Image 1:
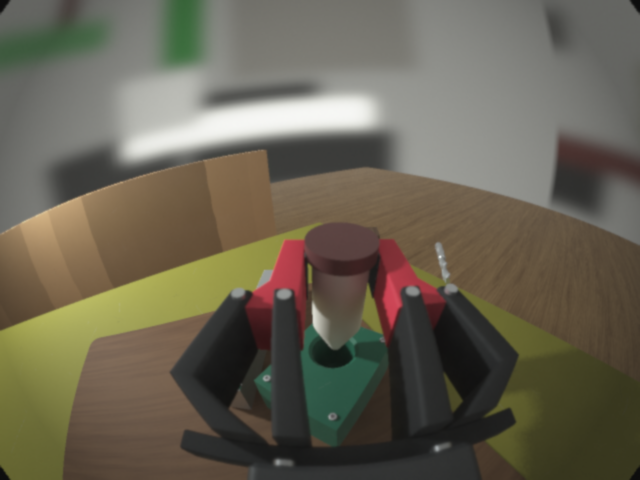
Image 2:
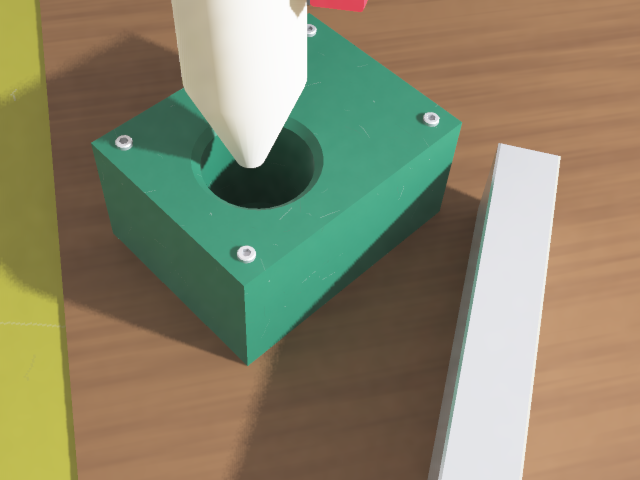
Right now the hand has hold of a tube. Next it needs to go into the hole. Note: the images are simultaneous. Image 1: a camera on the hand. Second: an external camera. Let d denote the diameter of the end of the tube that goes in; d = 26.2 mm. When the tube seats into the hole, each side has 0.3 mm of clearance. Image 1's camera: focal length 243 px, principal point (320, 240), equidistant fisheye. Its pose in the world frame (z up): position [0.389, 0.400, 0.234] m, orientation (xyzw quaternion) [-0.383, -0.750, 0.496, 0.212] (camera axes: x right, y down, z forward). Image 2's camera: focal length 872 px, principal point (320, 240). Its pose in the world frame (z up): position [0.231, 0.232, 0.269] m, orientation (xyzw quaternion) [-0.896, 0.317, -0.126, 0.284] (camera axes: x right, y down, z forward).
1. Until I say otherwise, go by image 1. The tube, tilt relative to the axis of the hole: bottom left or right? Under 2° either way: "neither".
left

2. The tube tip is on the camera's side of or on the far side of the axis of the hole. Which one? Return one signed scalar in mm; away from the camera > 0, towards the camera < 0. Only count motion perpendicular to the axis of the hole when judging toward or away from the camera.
1.7

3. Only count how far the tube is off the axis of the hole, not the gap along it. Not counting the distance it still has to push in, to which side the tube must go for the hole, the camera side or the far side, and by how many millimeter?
To the camera side, 1.7 mm.

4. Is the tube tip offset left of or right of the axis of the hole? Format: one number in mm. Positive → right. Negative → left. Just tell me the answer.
1.1

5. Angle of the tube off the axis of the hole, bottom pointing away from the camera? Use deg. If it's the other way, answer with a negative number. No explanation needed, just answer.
5

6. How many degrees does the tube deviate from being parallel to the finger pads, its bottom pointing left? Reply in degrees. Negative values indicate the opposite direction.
0
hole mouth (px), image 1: (333, 349)
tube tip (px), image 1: (335, 345)
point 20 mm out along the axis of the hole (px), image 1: (332, 326)
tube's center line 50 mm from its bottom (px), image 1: (339, 284)
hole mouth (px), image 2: (257, 158)
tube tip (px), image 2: (250, 158)
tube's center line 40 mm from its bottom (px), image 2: (240, 7)
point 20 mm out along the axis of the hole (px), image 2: (256, 96)
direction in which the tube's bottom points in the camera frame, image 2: [-0.01, 0.67, 0.74]
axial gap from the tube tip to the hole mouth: 1.5 mm
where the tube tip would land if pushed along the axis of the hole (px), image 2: (250, 162)
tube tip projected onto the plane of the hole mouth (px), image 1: (335, 346)
